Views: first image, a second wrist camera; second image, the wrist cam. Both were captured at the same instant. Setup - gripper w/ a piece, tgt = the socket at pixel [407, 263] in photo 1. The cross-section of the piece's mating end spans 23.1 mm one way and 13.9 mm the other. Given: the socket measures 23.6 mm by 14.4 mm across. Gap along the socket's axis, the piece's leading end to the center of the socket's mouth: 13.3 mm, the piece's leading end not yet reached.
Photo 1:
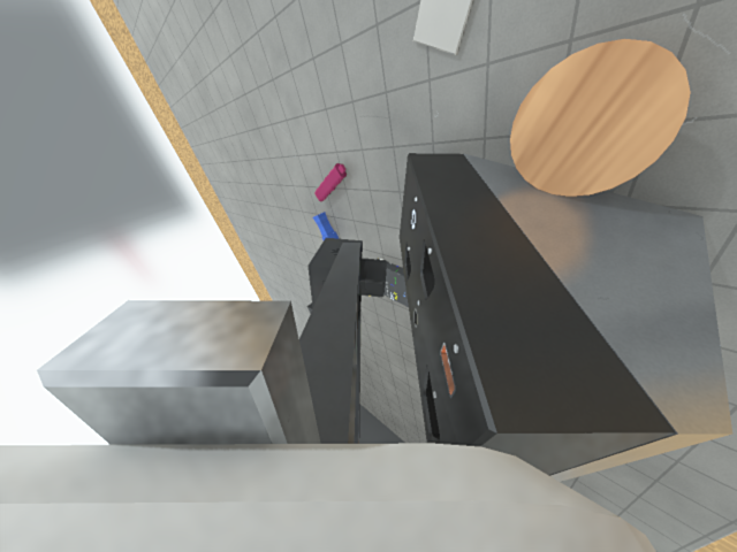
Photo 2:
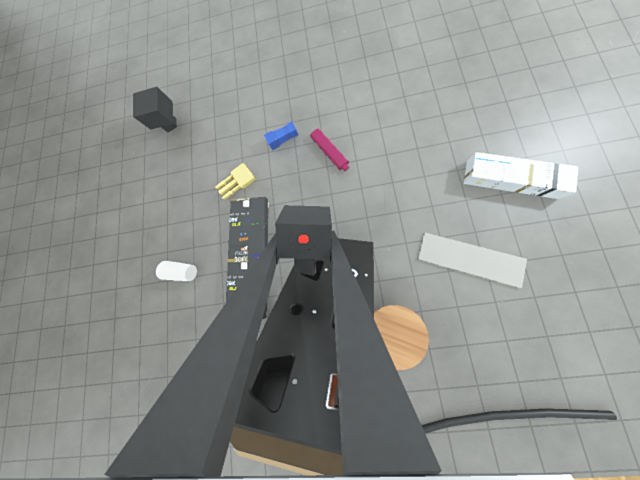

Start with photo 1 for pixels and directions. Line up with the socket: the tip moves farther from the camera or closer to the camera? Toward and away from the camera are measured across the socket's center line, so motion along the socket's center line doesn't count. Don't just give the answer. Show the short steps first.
Photo 1: tip at (385, 280), socket at (407, 263)
Photo 2: tip at (305, 265), socket at (311, 268)
Let g be the gap along the axis, d the offset away from photo 1's camera, and s the offset downward in photo 1
s ≈ 9.7 mm
In photo 1 it looks 11.7 mm out along the axis: 0.99 g + 0.15 d = 11.7
In photo 2 it looks -4.0 mm across the axis (right is positive): -0.48 d - 0.88 s = -4.0
Solving: g = 13.2 mm, d = -9.4 mm
So: farther

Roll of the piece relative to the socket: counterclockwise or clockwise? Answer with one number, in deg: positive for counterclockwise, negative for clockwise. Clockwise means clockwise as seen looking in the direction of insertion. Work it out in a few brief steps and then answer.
Across its tip, its midline runs from (384, 290) to (386, 270)
Matched to the socket, that would run from (384, 288) to (386, 271)
So it's rolled about 11° counterclockwise
So: 11

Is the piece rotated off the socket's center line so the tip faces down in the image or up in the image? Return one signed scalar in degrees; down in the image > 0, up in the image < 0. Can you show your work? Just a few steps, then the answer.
Tip at (385, 280)
30 mm back along its center line: (331, 275)
If it were straight, that would be at (330, 280)
The difference has a component of 4.6 px up in the image
At about 1.82 px/mm, that's 4.6 / 1.82 = 2.5 mm
Its rear end leans asin(2.5 / 30) = 5° that way, so its tip points down in the image
So: 5

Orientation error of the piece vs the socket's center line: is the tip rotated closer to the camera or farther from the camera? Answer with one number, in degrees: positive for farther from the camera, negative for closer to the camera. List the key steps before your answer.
If it were straight, the piece would be seen about 86° from end-on
It's seen about 91° from end-on
Its rear end leans 91 - 86 = 5° farther from the camera, so its tip points closer to the camera
So: -5

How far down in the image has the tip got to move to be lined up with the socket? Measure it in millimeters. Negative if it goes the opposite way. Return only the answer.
-9.7

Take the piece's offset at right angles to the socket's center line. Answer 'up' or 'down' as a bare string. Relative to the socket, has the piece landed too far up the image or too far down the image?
down
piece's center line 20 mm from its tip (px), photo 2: (305, 238)
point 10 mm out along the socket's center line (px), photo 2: (311, 257)
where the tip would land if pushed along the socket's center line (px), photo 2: (306, 280)
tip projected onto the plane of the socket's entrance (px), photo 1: (409, 280)
